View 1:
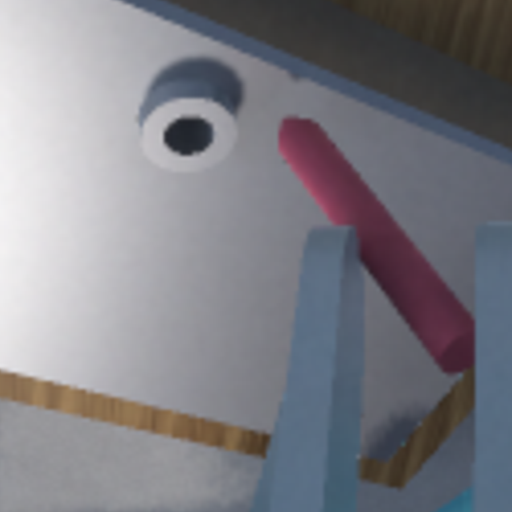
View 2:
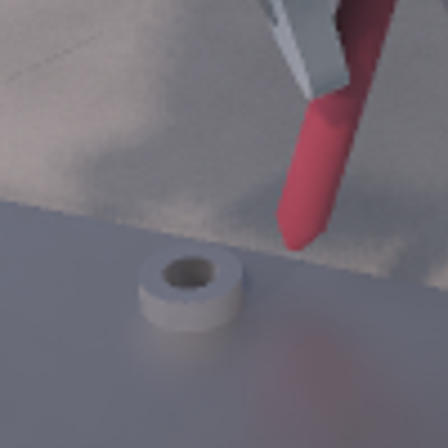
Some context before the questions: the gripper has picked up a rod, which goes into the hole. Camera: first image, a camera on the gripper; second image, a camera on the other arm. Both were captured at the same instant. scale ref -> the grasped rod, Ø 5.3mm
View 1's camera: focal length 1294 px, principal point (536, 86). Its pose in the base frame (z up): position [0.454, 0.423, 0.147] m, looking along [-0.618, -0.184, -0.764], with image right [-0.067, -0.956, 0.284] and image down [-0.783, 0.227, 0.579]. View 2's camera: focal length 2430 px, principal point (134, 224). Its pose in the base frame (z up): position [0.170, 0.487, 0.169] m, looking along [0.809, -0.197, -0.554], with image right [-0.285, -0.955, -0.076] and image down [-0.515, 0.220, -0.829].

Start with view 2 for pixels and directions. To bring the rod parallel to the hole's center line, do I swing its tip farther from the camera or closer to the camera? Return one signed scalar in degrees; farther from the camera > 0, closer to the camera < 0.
+1.8
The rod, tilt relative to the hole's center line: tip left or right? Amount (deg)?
left, 16.8 deg
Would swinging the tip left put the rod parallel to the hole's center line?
no
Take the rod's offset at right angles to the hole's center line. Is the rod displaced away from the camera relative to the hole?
Yes
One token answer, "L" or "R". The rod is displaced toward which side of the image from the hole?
R
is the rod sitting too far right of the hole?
yes
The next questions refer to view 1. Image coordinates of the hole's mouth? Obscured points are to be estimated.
(189, 135)
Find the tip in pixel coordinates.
(287, 123)
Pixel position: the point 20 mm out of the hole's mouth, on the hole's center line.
(204, 257)
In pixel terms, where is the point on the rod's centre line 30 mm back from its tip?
(417, 292)
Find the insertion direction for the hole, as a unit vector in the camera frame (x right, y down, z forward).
[-0.28, -0.58, 0.76]
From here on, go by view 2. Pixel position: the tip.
(293, 246)
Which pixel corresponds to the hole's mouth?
(190, 273)
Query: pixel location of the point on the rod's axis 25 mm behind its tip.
(358, 30)
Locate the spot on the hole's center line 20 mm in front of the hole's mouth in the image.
(176, 102)
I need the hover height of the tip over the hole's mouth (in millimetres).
1 mm
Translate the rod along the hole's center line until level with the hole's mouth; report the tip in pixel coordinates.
(294, 253)
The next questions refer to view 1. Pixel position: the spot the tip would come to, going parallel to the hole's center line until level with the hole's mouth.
(286, 118)
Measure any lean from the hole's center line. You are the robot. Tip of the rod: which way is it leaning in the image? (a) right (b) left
b
